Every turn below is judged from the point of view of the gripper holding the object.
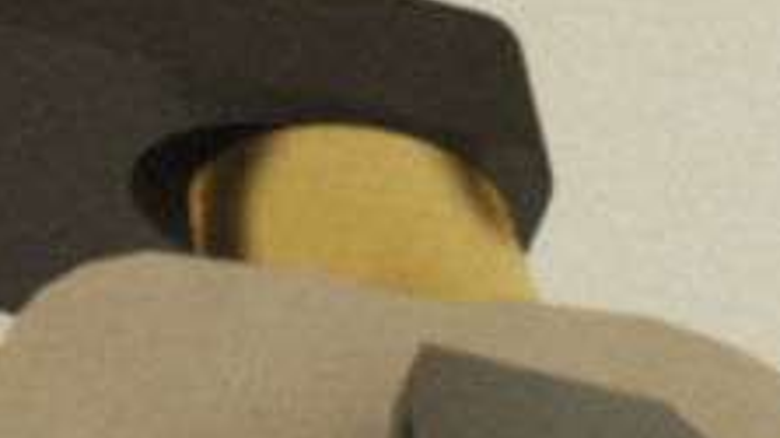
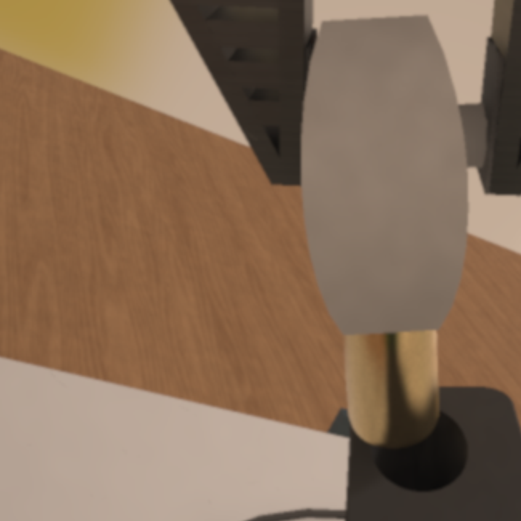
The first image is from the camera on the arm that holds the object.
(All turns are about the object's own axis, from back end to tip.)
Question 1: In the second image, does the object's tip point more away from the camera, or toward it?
Away

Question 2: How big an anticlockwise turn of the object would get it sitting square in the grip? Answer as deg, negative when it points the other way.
-1
